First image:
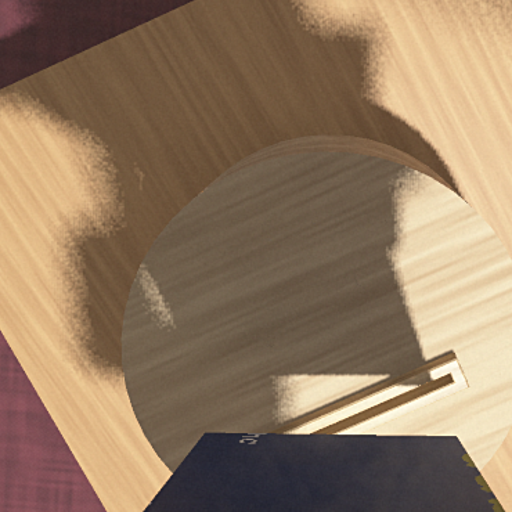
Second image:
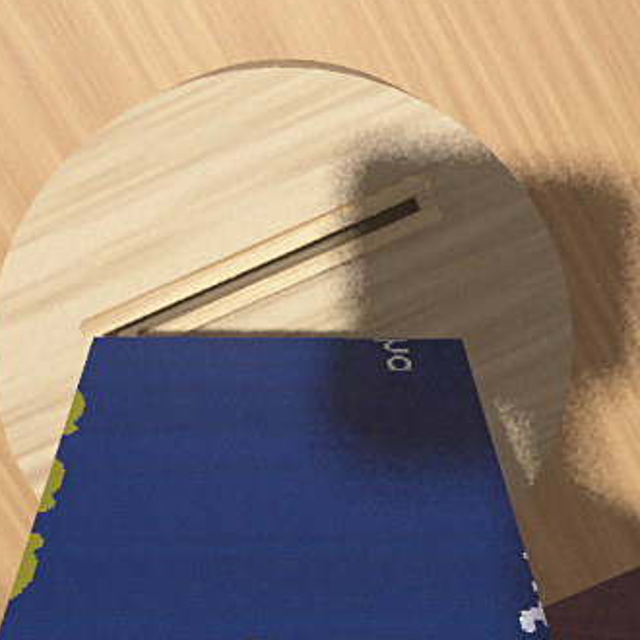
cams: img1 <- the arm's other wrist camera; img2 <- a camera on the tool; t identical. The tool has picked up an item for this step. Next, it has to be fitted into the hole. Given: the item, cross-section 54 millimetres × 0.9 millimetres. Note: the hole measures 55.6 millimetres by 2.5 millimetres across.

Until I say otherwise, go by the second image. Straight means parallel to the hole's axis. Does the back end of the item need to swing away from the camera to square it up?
No
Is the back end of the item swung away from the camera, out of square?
Yes
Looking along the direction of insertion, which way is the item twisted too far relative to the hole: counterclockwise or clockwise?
clockwise
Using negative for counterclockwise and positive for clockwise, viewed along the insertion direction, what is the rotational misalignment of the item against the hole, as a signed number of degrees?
+26°
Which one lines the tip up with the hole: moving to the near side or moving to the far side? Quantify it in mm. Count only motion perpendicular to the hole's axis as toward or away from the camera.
near side, 6 mm
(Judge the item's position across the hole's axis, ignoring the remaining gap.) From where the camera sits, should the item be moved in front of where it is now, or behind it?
in front
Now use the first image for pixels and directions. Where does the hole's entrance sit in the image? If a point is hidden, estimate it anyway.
(345, 424)
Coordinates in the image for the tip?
(331, 436)
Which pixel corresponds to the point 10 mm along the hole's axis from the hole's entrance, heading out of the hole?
(346, 448)
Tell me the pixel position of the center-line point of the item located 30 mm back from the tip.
(328, 487)
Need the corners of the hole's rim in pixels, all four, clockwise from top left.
(238, 465), (450, 373), (454, 382), (242, 473)
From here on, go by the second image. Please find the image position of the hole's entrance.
(260, 273)
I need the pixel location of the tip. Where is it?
(280, 339)
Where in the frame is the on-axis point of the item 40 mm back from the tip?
(278, 569)
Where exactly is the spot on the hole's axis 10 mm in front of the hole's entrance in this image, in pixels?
(258, 291)
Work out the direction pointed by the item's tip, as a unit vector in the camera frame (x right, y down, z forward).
[-0.05, -0.44, 0.90]
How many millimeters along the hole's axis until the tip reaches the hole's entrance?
14 mm
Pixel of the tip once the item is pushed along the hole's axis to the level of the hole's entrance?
(281, 308)
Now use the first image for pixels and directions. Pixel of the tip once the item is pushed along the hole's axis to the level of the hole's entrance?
(331, 401)
